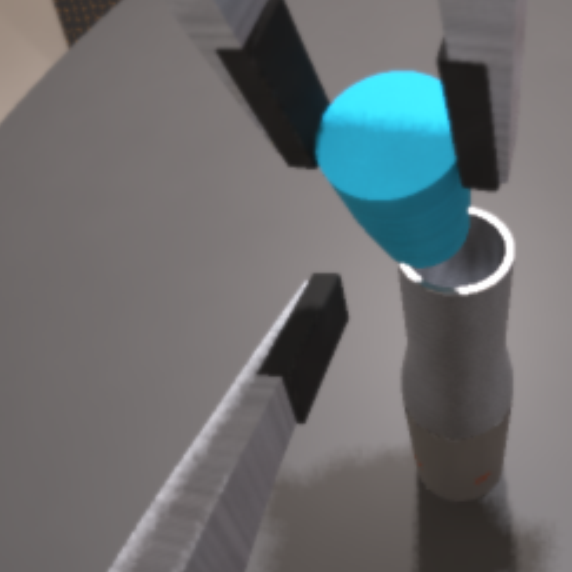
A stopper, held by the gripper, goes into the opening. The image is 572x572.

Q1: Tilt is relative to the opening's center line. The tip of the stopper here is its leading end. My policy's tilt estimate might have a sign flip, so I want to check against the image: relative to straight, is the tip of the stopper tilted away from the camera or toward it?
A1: The tip is tilted away from the camera.

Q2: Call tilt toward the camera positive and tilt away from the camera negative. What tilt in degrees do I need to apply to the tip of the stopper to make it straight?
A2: +18°

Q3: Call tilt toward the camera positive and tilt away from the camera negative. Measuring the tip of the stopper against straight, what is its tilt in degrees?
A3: -18°

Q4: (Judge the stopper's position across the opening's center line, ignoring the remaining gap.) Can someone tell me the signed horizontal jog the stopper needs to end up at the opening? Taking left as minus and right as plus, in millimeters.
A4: +8 mm

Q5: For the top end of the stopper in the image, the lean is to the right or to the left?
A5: left

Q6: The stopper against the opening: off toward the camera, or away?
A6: toward the camera

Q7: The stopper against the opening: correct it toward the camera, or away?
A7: away

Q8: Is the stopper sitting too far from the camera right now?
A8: No
